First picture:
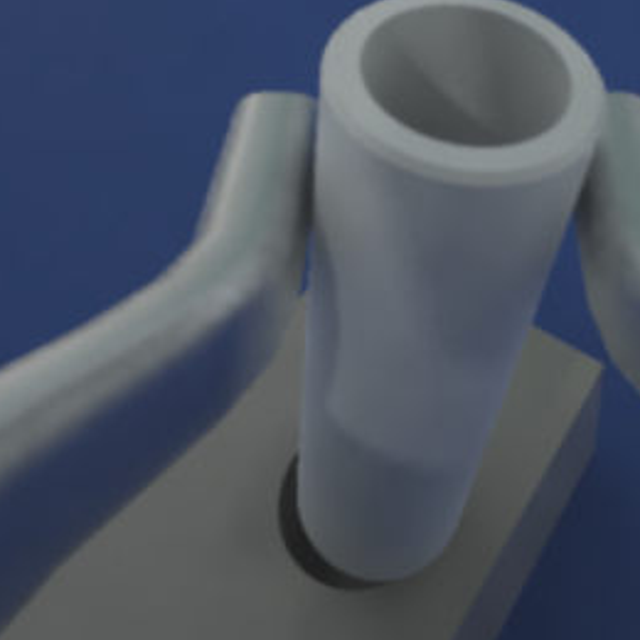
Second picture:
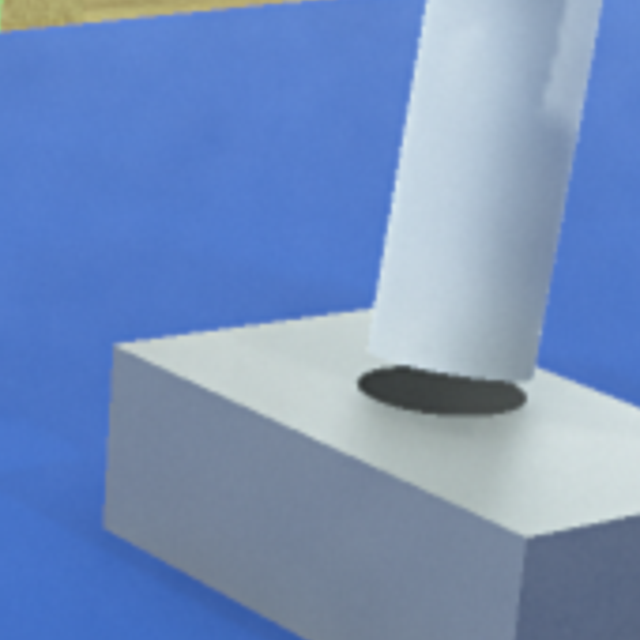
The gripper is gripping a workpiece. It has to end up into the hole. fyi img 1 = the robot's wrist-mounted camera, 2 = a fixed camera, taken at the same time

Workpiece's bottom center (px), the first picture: (381, 483)
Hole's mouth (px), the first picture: (361, 493)
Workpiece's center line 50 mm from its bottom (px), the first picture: (427, 263)
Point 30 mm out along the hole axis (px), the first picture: (333, 373)
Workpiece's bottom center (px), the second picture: (450, 364)
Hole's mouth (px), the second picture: (442, 390)
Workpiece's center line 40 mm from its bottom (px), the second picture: (502, 67)
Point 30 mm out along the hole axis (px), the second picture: (464, 170)
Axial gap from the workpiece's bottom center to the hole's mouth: 3 mm
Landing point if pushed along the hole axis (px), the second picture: (448, 384)
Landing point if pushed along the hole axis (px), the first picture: (383, 493)
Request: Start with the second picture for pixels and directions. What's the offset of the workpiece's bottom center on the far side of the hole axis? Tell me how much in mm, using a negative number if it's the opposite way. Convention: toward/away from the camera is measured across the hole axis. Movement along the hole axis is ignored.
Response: +3
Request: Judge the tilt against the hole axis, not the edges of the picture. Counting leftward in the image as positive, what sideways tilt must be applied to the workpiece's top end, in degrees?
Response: 4.2°
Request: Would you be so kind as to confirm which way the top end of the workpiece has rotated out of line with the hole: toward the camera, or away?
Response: Away
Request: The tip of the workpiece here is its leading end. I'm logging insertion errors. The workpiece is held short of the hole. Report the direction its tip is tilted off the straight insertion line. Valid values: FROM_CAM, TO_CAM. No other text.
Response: TO_CAM
